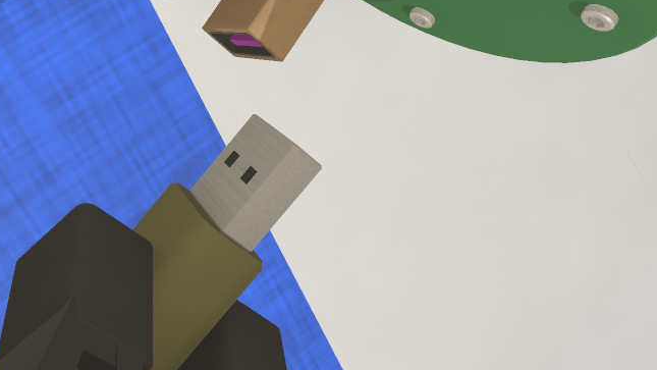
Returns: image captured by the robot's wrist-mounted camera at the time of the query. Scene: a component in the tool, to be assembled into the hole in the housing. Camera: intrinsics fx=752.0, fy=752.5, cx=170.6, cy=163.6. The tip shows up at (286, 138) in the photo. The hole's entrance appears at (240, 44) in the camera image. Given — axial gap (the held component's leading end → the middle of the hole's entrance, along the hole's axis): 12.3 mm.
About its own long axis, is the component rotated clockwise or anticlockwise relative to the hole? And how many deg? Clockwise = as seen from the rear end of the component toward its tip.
0 deg
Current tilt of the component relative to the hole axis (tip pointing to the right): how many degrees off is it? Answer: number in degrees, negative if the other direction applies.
5
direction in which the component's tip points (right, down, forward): [0.63, -0.77, -0.10]
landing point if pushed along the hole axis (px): (346, 48)
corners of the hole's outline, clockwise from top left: (210, 32), (249, 34), (273, 56), (232, 52)
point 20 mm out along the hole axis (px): (162, 158)
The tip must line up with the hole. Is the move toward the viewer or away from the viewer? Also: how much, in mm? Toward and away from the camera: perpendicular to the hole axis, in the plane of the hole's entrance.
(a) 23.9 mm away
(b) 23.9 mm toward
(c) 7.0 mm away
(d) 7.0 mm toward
a
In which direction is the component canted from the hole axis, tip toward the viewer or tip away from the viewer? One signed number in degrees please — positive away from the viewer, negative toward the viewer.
-10
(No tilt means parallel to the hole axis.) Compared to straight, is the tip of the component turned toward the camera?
Yes
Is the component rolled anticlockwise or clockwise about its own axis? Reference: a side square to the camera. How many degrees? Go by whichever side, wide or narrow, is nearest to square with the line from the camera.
30 deg clockwise
